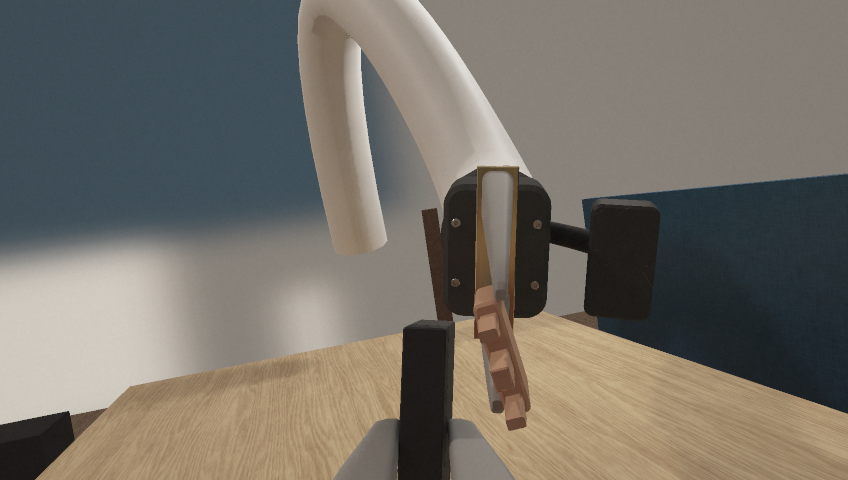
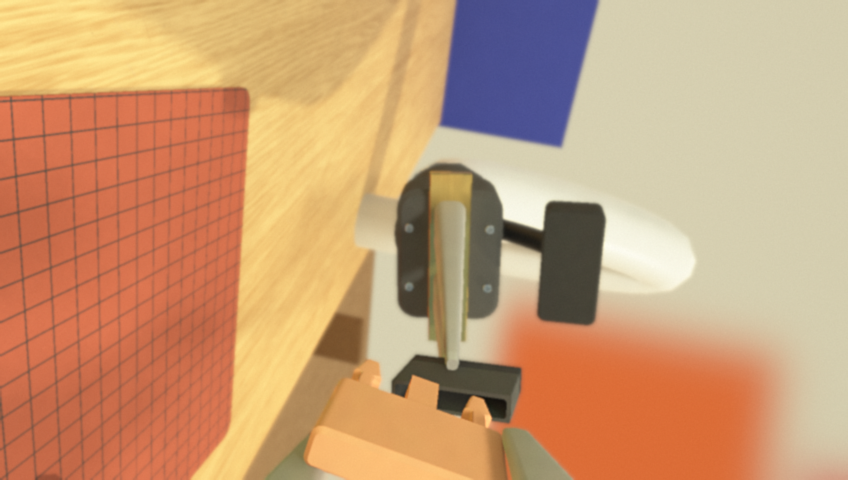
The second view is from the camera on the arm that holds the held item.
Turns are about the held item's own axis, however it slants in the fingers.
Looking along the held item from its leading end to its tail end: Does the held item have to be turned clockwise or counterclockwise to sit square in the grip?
clockwise

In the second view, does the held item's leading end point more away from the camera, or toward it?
away

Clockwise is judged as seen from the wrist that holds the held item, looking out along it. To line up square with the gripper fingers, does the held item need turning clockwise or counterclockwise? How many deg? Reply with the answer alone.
18° counterclockwise

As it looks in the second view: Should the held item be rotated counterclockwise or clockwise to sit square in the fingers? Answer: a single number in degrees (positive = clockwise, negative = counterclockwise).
-18
